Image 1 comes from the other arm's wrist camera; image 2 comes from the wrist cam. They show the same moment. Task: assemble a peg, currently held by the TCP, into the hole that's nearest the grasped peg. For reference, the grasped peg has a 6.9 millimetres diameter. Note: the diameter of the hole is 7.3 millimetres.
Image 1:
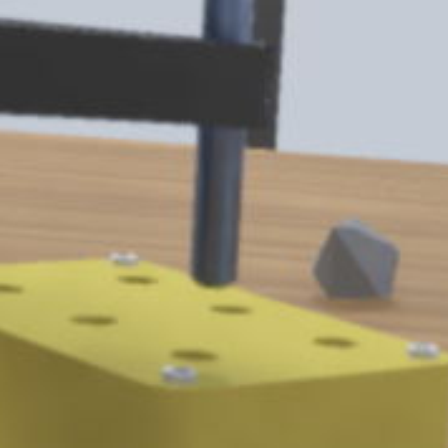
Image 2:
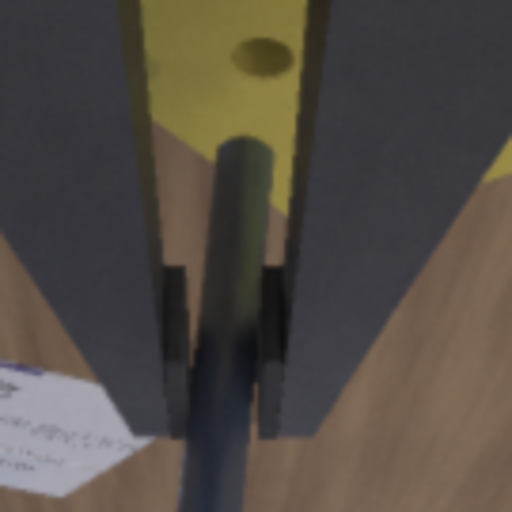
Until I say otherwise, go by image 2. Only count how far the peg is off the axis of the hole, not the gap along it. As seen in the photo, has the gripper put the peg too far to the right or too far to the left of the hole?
It has put it too far to the left.

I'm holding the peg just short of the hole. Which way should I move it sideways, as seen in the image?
Right.

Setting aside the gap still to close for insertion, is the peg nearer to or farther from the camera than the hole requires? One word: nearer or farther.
farther

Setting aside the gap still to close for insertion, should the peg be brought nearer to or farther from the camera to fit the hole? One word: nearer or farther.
nearer

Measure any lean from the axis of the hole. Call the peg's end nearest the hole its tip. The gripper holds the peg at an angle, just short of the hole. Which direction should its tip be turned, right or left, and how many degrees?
Left, 3 degrees

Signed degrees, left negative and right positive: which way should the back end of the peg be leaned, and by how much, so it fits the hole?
+3°

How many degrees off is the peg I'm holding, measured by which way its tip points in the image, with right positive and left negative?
3°
